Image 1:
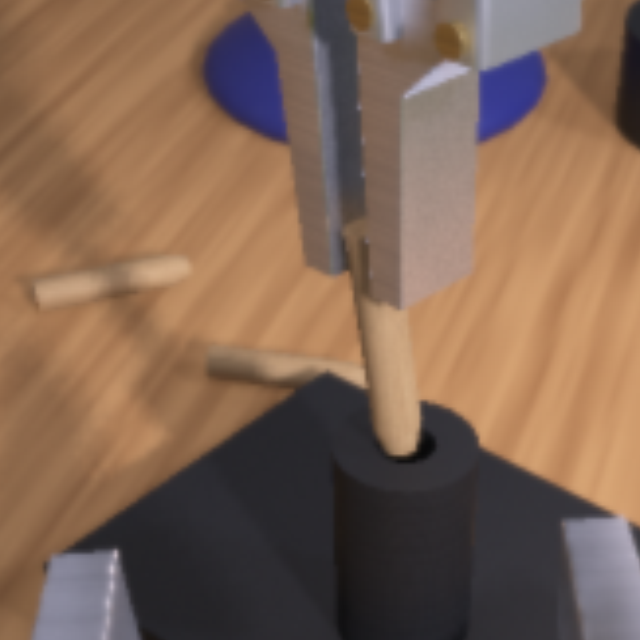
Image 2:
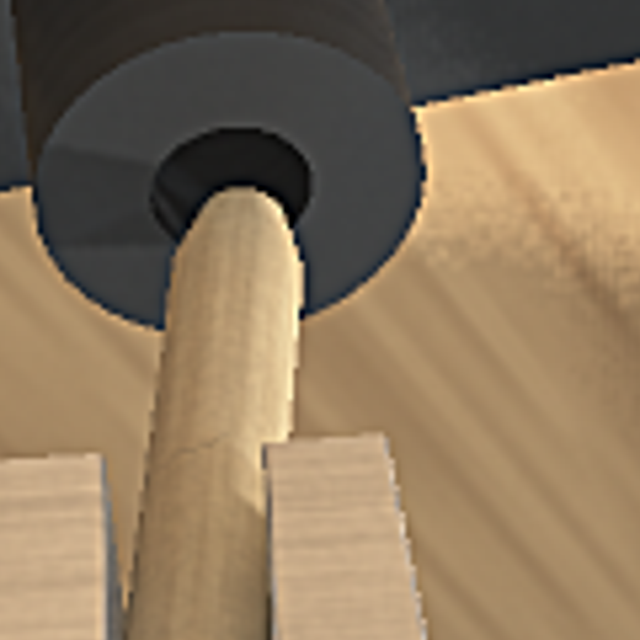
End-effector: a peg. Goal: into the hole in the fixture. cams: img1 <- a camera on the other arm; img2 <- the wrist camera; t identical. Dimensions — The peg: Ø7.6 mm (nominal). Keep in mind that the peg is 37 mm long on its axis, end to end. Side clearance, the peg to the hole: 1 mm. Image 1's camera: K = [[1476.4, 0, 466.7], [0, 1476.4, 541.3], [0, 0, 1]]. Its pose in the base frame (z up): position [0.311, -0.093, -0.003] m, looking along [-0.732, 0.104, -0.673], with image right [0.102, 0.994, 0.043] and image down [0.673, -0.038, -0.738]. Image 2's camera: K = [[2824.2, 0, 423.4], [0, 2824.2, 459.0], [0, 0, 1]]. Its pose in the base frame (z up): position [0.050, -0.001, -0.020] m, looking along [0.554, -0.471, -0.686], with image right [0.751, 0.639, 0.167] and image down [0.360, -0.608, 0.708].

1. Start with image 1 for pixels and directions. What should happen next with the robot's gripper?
Tilt the peg's back end 8° to the right and 8° toward the viewer, pivoting on its tip. Shift the peg 1 mm to the right and 2 mm away from the viewer. Then guide it straight in.
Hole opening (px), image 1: [406, 443]
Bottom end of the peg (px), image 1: [400, 447]
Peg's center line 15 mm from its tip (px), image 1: [388, 362]
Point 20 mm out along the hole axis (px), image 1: [408, 338]
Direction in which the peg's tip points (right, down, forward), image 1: [0.09, 0.82, 0.56]
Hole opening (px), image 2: [231, 191]
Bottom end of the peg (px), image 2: [243, 220]
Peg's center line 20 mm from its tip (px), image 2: [217, 459]
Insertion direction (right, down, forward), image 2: [-0.17, -0.71, 0.69]
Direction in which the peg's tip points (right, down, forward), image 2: [0.03, -0.71, 0.70]
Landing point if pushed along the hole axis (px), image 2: [241, 213]
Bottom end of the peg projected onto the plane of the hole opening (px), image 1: [400, 450]
